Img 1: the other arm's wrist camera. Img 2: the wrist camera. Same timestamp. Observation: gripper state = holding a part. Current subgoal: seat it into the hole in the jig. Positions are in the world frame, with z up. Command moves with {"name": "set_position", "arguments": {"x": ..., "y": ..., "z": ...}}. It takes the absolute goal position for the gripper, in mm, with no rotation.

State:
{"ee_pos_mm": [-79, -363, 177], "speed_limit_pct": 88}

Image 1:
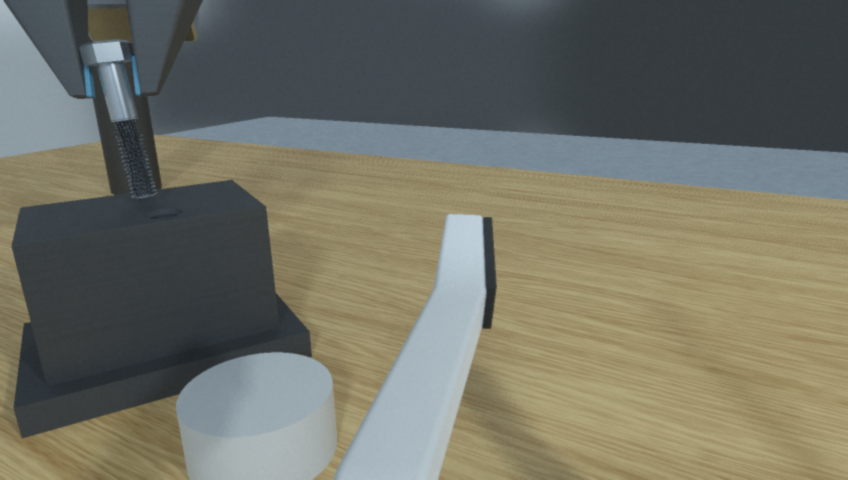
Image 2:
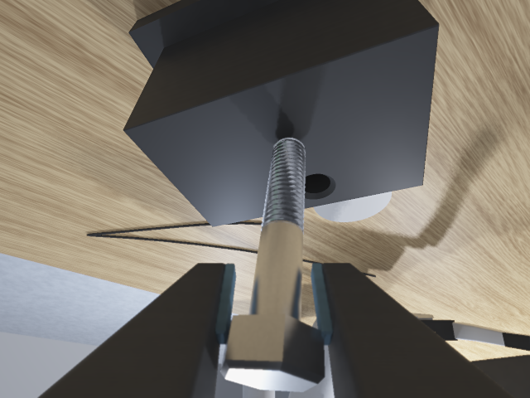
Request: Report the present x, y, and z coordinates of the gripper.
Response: [-79, -363, 177]
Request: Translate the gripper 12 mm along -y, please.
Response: {"name": "set_position", "arguments": {"x": -79, "y": -375, "z": 177}}
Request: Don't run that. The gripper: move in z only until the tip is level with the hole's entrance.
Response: {"name": "set_position", "arguments": {"x": -79, "y": -363, "z": 174}}
